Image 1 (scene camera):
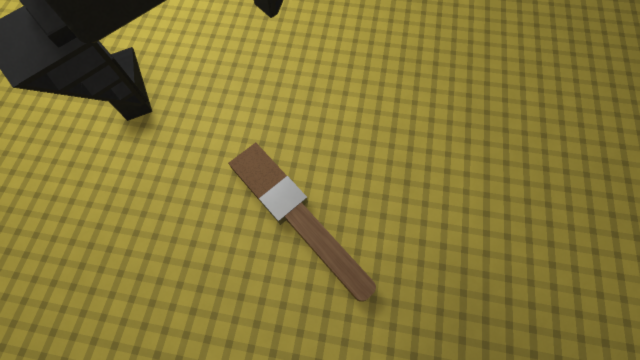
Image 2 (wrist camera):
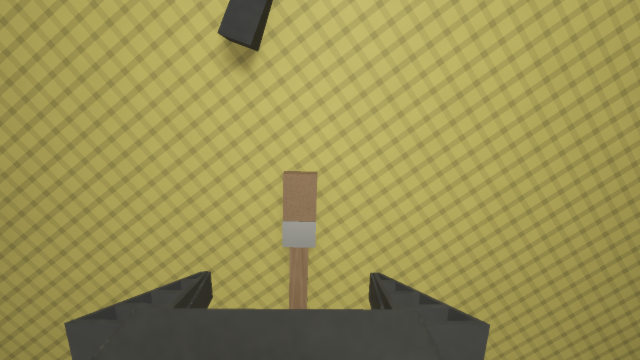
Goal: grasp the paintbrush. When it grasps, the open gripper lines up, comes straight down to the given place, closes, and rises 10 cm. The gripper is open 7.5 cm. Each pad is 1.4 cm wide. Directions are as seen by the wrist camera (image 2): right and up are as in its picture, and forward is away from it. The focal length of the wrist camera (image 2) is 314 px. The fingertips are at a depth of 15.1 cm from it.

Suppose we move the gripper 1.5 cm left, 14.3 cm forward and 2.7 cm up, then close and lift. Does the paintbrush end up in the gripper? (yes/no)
yes

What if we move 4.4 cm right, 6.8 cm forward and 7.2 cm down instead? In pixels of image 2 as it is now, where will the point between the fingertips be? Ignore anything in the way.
(363, 356)

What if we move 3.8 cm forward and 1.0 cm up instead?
(296, 247)

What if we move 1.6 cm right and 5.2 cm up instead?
(324, 176)

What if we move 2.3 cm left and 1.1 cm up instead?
(242, 262)
